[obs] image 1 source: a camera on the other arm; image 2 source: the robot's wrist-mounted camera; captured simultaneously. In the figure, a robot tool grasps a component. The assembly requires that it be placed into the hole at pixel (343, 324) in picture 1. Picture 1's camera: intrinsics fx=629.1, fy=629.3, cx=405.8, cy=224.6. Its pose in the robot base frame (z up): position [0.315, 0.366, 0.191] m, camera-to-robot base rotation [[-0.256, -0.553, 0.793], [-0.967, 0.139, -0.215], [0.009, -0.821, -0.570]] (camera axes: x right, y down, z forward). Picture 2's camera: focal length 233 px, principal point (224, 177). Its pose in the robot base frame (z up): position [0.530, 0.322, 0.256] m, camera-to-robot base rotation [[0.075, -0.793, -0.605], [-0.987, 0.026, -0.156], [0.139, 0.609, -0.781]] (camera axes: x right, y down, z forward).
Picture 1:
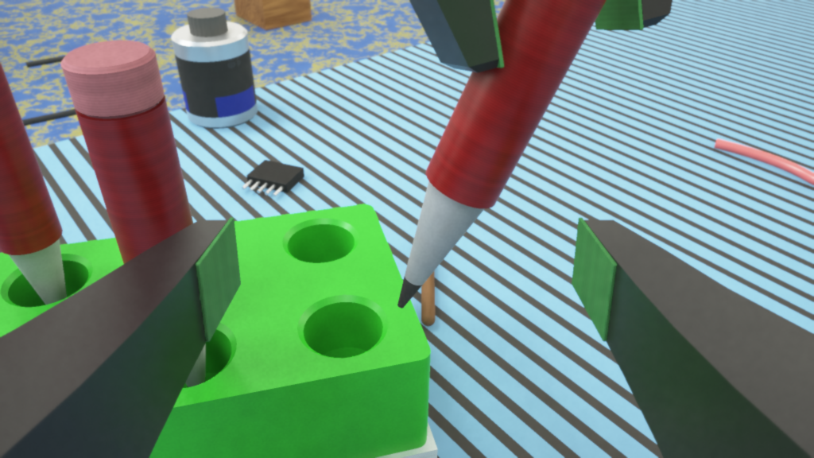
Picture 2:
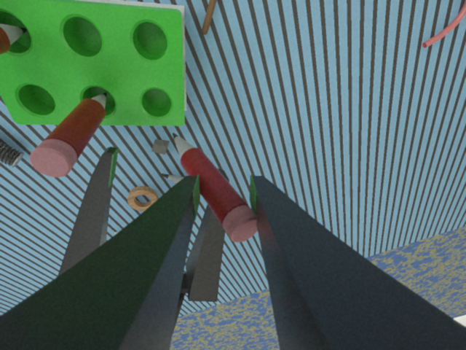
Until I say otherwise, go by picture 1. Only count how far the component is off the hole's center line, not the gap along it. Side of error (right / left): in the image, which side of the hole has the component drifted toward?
Right
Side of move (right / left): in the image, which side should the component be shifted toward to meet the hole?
Left
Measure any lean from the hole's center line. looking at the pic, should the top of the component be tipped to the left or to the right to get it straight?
left
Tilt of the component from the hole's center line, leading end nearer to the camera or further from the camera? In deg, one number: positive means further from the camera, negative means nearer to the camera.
-2
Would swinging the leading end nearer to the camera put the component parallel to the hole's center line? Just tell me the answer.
No
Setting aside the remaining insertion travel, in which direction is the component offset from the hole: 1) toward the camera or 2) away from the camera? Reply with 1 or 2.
1
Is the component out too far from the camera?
No
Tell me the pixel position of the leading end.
(400, 305)
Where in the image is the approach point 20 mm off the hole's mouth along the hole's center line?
(339, 273)
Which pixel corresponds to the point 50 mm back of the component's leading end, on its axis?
(480, 148)
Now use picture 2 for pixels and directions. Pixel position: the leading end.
(173, 133)
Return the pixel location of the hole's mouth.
(156, 104)
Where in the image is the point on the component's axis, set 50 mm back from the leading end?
(198, 167)
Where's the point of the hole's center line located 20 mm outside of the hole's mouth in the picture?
(154, 113)
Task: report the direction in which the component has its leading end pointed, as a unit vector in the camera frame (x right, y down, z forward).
[-0.49, -0.58, 0.65]
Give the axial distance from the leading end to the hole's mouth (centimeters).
2.0 cm
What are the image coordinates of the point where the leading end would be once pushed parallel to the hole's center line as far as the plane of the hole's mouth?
(174, 123)
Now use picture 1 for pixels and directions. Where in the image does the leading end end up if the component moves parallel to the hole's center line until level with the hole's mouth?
(400, 357)
